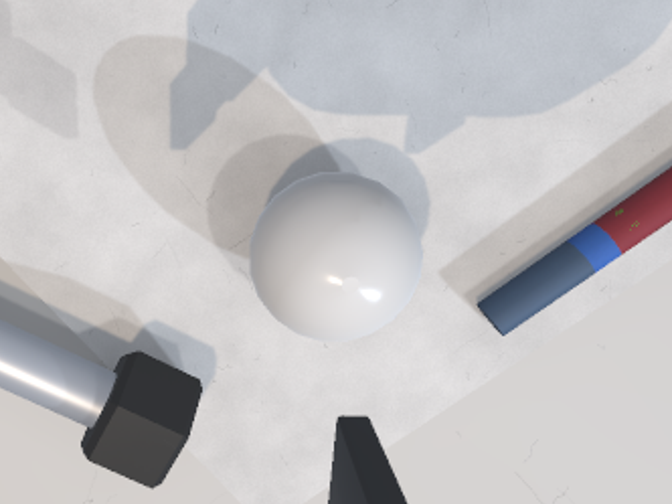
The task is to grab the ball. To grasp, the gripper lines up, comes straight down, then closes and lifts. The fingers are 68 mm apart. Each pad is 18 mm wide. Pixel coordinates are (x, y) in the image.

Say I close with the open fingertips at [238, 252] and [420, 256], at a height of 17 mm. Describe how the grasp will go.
It's held firmly, and lifts cleanly.
